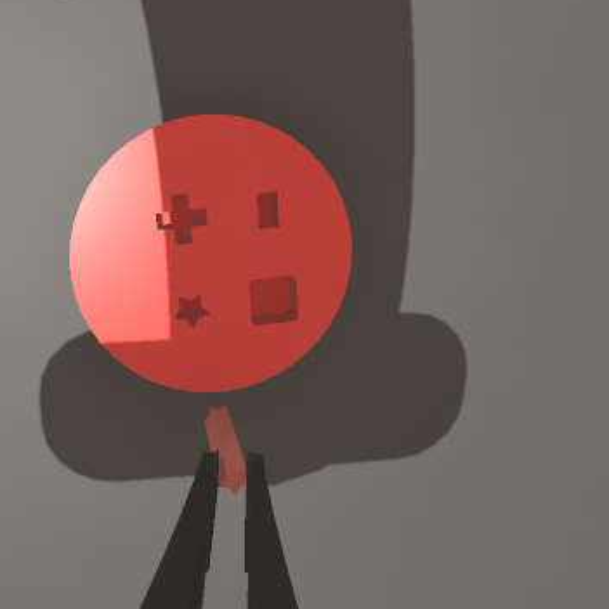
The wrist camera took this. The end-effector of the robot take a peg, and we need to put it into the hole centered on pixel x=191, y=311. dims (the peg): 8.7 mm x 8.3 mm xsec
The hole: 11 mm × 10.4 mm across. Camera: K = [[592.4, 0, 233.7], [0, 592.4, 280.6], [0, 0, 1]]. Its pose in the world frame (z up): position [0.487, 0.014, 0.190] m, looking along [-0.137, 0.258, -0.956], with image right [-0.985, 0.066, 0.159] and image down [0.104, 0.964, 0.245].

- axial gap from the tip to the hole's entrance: 0.2 mm

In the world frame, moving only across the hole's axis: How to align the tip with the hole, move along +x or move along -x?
+x

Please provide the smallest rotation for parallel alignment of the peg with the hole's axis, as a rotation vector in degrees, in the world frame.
[1, 0, 0]
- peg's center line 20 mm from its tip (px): (226, 448)
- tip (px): (217, 416)
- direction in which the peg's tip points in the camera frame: [-0.16, -0.26, 0.95]

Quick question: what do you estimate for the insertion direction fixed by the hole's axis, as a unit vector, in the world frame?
[0.00, 0.00, -1.00]
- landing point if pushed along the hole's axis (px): (217, 416)
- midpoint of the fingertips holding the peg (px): (232, 465)

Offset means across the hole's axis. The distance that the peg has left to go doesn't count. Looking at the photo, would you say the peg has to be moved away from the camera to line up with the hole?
No

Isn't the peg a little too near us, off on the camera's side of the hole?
No
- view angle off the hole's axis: 17.9°

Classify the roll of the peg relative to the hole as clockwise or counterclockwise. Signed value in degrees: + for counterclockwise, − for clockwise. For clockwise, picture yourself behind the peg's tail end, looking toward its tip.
-5.0
